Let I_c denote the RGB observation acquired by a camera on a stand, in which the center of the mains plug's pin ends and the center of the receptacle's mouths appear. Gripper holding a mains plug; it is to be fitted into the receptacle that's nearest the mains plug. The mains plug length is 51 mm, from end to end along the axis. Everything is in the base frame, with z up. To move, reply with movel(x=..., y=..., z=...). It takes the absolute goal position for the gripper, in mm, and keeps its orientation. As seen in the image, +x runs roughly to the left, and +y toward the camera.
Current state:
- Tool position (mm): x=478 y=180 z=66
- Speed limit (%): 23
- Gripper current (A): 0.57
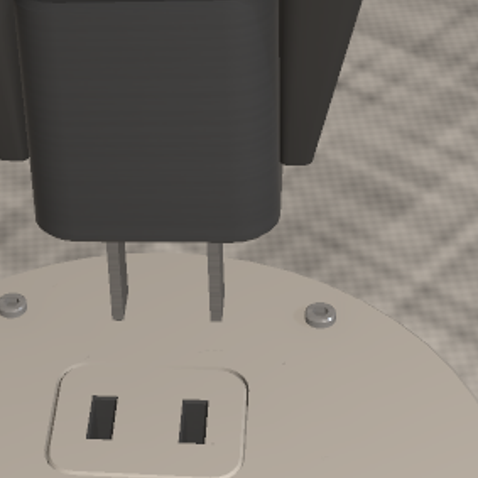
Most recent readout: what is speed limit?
23%

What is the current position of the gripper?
x=478 y=180 z=66
